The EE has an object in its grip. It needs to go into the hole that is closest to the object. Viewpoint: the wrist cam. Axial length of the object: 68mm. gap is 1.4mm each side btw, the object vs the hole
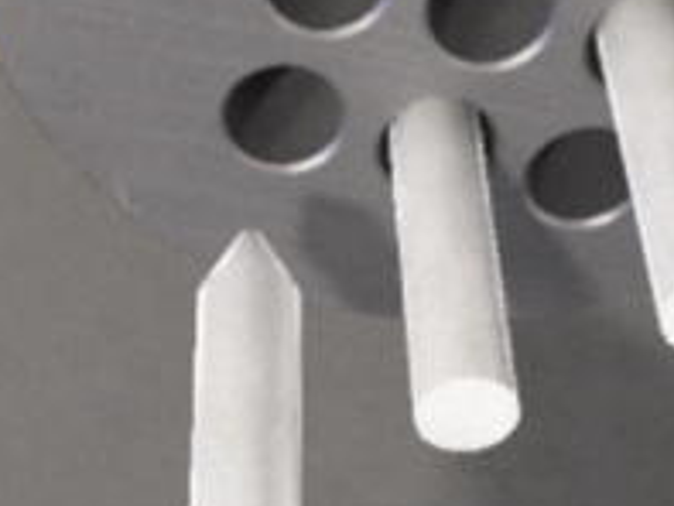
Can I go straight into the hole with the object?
Not yet. Shift the object 3 mm right. Then push it straight in.
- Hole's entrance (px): (283, 120)
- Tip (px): (250, 239)
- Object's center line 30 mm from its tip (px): (246, 479)
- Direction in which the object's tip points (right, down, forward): [0.01, -0.81, 0.59]
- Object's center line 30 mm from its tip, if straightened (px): (251, 476)
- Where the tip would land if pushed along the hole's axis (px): (250, 124)
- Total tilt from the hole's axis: 1°
